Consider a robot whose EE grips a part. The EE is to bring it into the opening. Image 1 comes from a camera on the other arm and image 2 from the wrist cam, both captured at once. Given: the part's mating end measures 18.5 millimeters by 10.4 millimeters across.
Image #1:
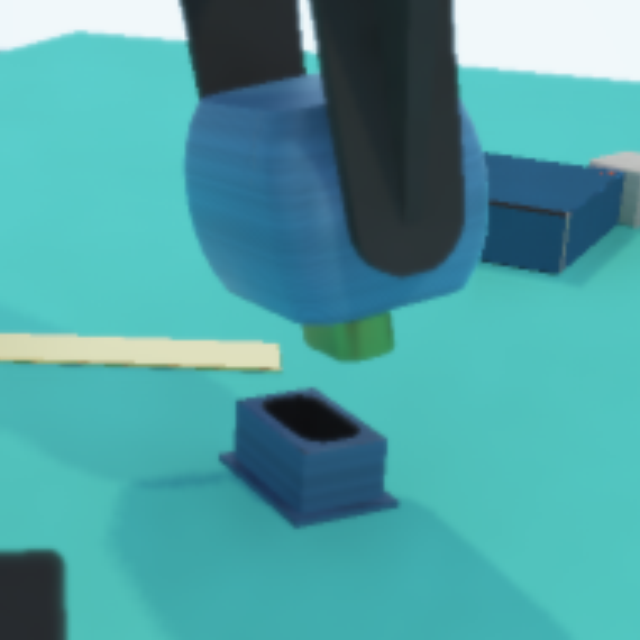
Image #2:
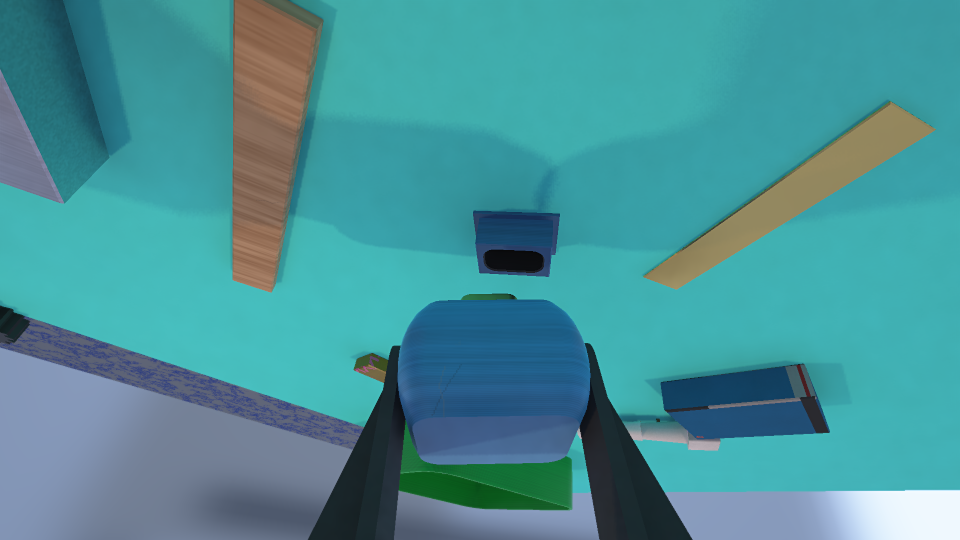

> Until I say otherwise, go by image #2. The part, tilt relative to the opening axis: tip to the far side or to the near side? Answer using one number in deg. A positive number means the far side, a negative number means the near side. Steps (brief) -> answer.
If it were straight, the part would be seen about 59° from end-on
It's seen about 51° from end-on
Its back end leans 59 - 51 = 8° to the near side, so its tip points to the far side
So: 8
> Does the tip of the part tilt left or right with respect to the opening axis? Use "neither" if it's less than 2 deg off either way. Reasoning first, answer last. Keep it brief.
Tip at [488, 304]
30 mm back along its center line: [492, 392]
If it were straight, that would be at [476, 397]
The difference has a component of 15.2 px right
At about 3.72 px/mm, that's 15.2 / 3.72 = 4.1 mm
Its back end leans asin(4.1 / 30) = 8° that way, so its tip points left
So: left
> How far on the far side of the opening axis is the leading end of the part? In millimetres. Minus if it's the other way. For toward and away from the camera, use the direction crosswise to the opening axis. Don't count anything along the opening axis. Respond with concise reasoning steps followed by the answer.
Image #2: tip at [488, 304], opening at [513, 261]
Image #1: tip at [349, 346], opening at [310, 417]
Let g be the gap along the axis, d the offset away from image #2's camera, and s the offset to the right in image #2
s ≈ -6.5 mm
In image #2 it looks 14.0 mm out along the axis: 0.8 g + 0.6 d + 0.02 s = 14.0
In image #1 it looks 5.7 mm across the axis (right is positive): 0.9 d - 0.44 s = 5.7
Solving: g = 15.3 mm, d = 3.2 mm
So: 3.2
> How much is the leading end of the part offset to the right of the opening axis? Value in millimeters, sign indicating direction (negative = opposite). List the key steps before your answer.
Tip at [488, 304], opening at [513, 261]
Gap along the axis ≈ 15.3 mm
Pushed straight in, it lands at [493, 265]
Its miss has a component of 19.4 px left
Scale that way ≈ 3.01 px/mm
Offset = 19.4 / 3.01 = 6.4 mm
So: -6.4
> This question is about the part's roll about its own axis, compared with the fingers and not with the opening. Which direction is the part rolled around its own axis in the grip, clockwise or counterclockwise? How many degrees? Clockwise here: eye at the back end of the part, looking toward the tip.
0 deg
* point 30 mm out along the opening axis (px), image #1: [320, 252]
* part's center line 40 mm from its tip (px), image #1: [317, 108]
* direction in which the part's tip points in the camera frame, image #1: [0.17, 0.95, 0.27]
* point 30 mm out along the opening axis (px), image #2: [505, 344]
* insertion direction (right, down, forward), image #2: [0.12, -0.81, 0.57]
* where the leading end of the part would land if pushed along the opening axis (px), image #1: [342, 430]
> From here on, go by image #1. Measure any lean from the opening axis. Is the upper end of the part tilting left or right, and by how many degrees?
Left, 11 degrees
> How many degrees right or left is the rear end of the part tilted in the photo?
11° left.
